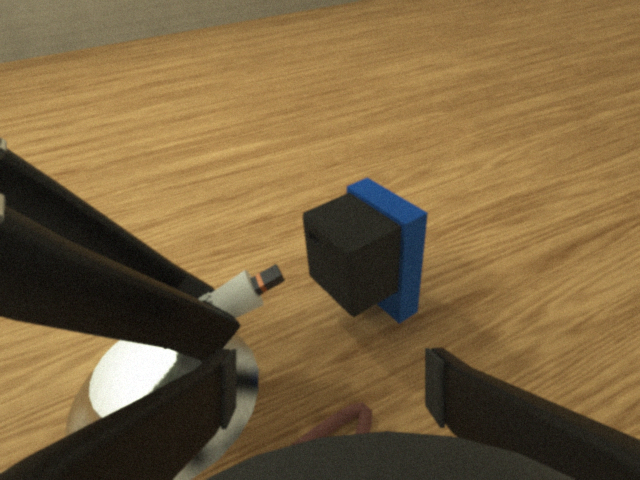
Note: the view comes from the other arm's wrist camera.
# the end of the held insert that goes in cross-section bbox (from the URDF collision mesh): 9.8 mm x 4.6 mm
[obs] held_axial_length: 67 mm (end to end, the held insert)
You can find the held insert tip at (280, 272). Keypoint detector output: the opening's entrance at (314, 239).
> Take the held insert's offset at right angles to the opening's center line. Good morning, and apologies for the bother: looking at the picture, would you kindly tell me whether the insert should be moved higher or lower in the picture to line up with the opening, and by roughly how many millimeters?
Higher, by 7.4 mm
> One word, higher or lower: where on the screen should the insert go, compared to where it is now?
higher
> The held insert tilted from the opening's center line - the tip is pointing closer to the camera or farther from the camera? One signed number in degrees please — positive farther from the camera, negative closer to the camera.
-21.2
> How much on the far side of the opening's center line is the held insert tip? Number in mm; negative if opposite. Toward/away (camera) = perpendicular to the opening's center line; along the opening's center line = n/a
1.9
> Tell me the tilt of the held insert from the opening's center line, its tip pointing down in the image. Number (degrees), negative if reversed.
-3.6
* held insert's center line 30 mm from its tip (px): (227, 302)
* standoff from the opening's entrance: 23.7 mm
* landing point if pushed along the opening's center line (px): (319, 252)
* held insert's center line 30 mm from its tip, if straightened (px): (225, 299)
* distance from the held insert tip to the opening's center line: 7.6 mm
